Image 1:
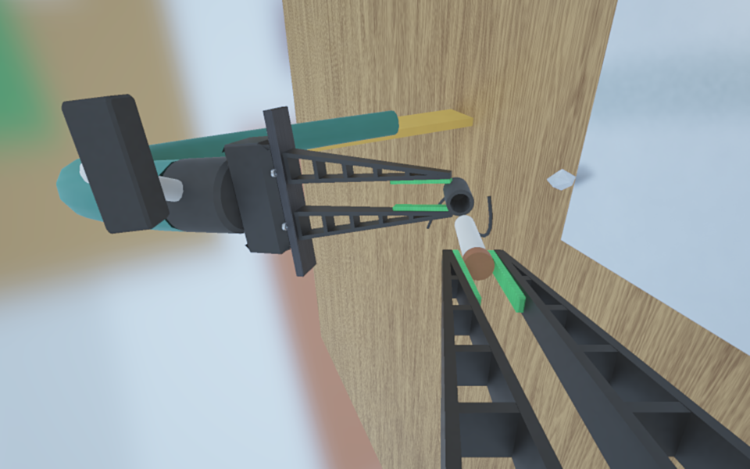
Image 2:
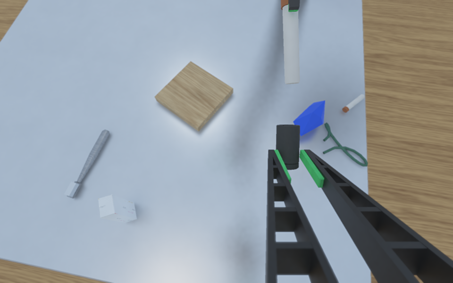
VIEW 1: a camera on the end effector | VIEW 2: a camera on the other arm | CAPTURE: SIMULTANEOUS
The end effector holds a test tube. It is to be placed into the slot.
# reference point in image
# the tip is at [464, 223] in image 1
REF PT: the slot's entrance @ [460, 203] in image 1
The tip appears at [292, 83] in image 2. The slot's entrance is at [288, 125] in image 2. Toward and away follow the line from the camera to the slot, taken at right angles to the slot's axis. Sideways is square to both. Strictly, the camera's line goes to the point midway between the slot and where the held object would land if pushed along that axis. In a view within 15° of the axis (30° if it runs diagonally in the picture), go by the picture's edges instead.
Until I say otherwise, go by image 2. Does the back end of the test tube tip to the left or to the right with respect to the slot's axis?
Left
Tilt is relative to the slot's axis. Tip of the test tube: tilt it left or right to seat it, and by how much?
Left by 3°
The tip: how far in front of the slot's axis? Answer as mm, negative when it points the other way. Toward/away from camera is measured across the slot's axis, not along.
0
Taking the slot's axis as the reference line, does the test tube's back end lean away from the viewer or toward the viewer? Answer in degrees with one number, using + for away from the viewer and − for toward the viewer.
-1
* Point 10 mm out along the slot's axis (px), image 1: [462, 209]
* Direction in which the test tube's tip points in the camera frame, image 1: [0.10, -0.31, 0.94]
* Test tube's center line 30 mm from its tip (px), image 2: [290, 30]
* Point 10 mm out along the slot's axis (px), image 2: [288, 108]
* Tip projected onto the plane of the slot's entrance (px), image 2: [291, 125]
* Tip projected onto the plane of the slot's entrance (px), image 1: [458, 206]
